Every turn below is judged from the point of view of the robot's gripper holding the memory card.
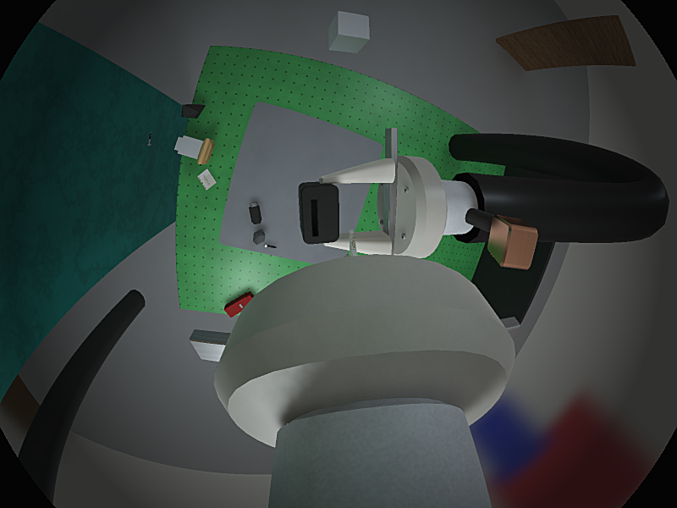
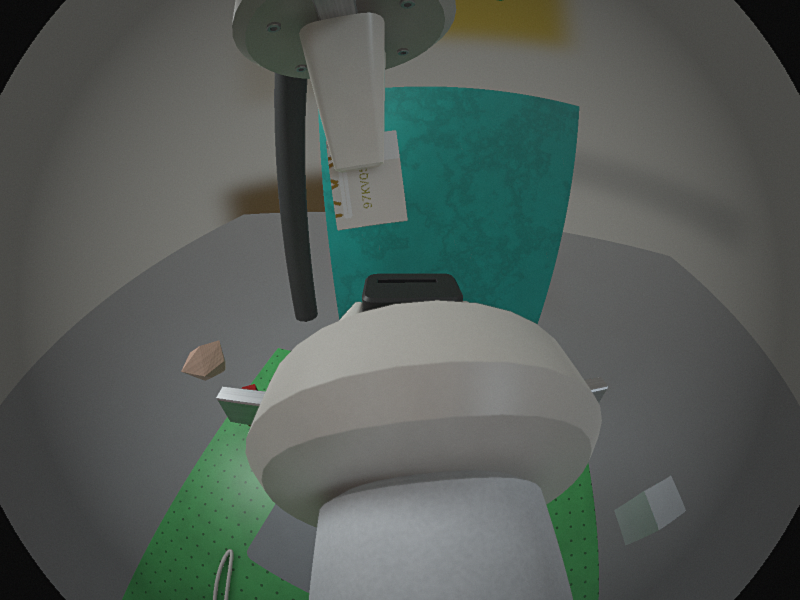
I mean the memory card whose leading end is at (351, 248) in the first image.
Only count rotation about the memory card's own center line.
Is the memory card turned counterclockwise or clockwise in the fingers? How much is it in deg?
0°
